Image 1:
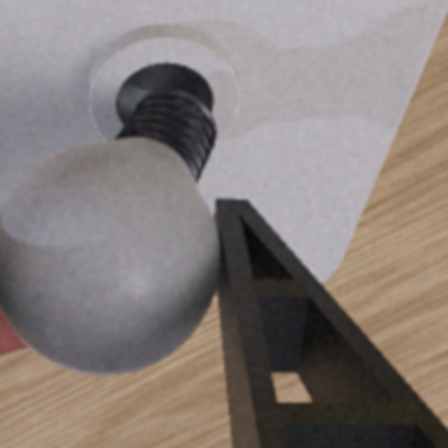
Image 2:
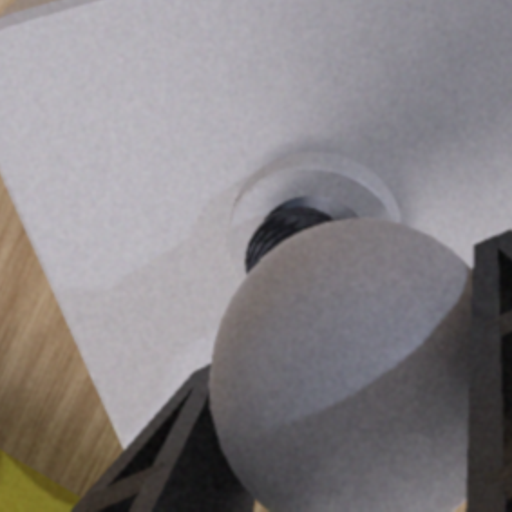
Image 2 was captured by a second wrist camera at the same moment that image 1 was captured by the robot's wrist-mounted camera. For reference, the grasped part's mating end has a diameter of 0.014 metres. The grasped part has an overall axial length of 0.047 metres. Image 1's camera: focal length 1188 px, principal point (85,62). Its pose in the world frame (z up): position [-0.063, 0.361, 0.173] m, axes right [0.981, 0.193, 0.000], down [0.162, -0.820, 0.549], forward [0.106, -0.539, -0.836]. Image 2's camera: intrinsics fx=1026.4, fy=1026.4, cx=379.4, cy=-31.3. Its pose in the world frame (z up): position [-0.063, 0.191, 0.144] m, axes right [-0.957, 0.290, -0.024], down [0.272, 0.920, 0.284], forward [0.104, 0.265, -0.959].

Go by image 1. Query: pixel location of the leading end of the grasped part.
(175,124)

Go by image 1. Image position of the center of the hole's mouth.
(164,103)

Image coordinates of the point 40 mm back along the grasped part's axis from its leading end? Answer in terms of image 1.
(82,297)

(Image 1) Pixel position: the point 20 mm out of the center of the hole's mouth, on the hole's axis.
(172,185)

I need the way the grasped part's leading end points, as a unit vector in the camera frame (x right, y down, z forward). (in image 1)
[0.36, -0.51, 0.78]

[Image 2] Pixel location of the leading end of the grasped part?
(294,255)

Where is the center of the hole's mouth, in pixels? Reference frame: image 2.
(313,246)

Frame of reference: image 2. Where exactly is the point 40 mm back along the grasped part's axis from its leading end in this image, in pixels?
(385,414)

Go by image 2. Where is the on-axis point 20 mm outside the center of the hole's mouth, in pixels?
(298,340)

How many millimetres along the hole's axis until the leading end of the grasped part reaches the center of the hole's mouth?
3 mm

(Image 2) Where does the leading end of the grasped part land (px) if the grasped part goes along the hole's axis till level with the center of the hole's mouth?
(297,241)

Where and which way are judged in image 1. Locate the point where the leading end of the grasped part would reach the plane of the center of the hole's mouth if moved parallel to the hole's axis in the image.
(174,111)

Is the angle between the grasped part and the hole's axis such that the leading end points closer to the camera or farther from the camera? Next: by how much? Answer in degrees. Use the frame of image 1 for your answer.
Farther, 3°

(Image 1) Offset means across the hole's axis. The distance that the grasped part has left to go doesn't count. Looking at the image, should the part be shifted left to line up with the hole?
Yes

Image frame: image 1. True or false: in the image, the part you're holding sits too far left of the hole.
False

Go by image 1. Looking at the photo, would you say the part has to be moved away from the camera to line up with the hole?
No

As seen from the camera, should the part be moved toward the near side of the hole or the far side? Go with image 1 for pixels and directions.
near

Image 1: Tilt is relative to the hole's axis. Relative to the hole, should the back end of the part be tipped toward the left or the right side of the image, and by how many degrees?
Toward the right side, 21 degrees

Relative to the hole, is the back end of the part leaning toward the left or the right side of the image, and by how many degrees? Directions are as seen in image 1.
Toward the left side, 21 degrees
